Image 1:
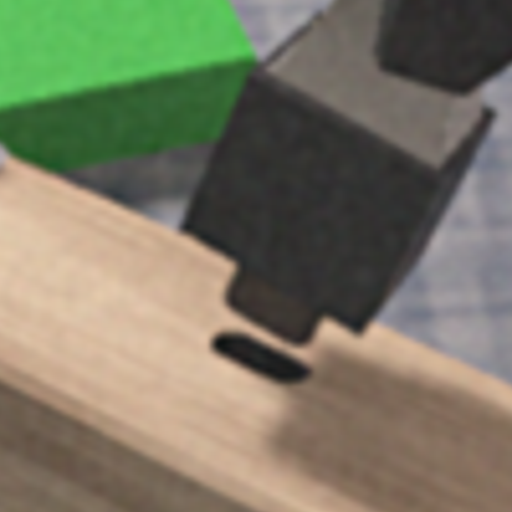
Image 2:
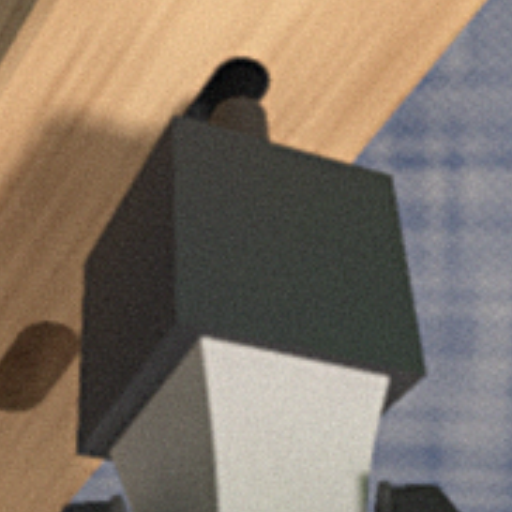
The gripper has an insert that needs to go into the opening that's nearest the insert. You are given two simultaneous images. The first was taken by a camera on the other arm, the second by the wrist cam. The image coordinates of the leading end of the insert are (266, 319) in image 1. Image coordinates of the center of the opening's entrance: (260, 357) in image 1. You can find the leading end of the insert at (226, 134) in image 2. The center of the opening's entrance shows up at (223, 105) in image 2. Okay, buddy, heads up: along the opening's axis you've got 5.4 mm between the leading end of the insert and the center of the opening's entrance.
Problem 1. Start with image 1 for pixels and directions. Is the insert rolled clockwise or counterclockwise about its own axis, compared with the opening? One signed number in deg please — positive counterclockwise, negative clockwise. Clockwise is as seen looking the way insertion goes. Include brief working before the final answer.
Across its tip, its midline runs from (225, 294) to (308, 343)
Matched to the opening, that would run from (228, 292) to (304, 346)
So it's rolled about 9° counterclockwise
Final answer: 9

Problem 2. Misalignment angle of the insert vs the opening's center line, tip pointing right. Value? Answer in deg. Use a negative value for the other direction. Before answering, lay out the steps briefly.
Tip at (266, 319)
30 mm back along its center line: (370, 109)
If it were straight, that would be at (304, 91)
The difference has a component of 67.6 px right
At about 9.34 px/mm, that's 67.6 / 9.34 = 7.2 mm
Its rear end leans asin(7.2 / 30) = 14° that way, so its tip points left
Final answer: -14
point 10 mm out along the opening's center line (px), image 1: (271, 286)
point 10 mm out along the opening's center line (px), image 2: (229, 160)
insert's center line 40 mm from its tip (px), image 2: (248, 504)
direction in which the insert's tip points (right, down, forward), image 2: [-0.02, -0.77, 0.63]
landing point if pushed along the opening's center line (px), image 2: (223, 105)
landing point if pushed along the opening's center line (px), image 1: (260, 357)

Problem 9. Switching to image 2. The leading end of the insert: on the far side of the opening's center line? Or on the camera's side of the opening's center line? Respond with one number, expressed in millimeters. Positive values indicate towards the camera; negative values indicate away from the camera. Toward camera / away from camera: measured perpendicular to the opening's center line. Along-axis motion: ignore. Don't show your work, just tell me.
0.0
